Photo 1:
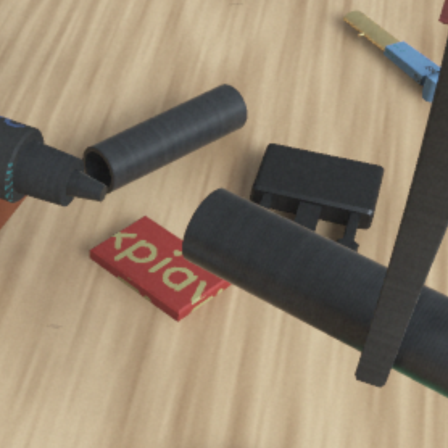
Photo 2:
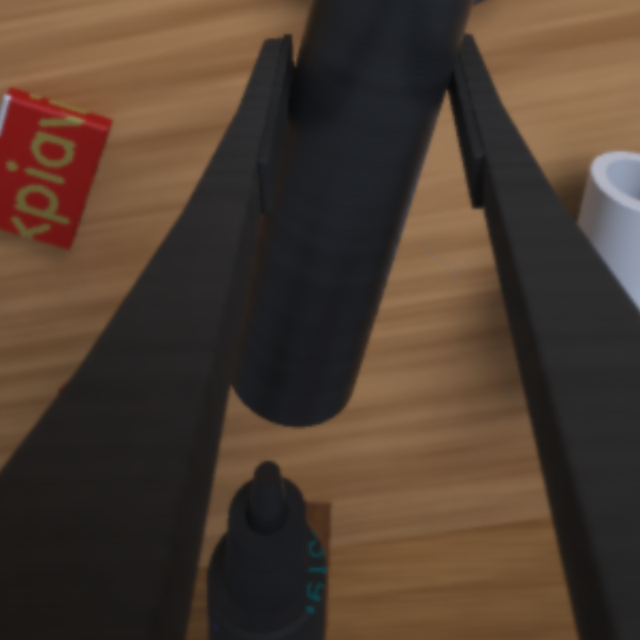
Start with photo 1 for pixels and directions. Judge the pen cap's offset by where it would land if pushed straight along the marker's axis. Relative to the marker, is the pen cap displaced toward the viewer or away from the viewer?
Toward the viewer
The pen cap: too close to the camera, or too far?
Too close
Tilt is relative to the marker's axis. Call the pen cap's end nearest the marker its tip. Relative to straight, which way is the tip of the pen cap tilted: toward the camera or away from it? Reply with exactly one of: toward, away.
away
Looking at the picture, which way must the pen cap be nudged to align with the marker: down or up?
Down
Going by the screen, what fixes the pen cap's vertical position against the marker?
Bring it lower
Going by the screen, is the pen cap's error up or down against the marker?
The error is up on the screen.
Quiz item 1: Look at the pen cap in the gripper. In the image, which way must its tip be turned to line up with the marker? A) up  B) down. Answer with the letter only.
B
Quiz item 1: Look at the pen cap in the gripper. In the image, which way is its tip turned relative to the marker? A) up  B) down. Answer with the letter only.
A
